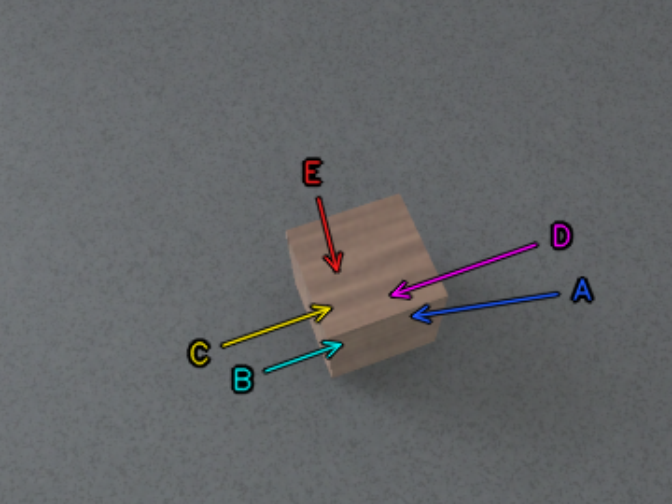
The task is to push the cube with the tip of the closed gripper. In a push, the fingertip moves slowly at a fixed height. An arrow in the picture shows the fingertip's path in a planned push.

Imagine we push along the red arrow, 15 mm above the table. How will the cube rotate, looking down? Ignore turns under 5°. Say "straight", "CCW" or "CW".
CCW
